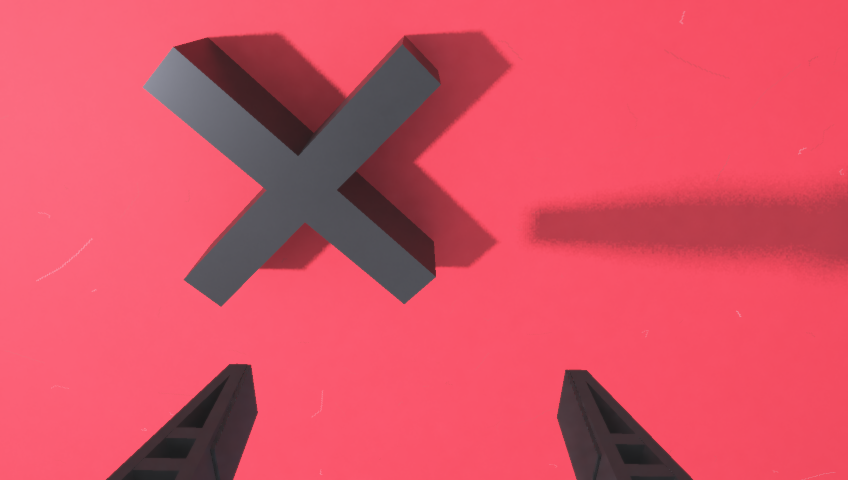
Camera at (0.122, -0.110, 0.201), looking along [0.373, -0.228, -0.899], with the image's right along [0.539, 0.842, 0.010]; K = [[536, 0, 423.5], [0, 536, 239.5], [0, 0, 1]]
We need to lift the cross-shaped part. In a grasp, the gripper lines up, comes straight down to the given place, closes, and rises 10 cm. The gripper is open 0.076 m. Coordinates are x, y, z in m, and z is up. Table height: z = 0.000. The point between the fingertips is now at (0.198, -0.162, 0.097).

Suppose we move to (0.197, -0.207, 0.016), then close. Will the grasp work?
No.
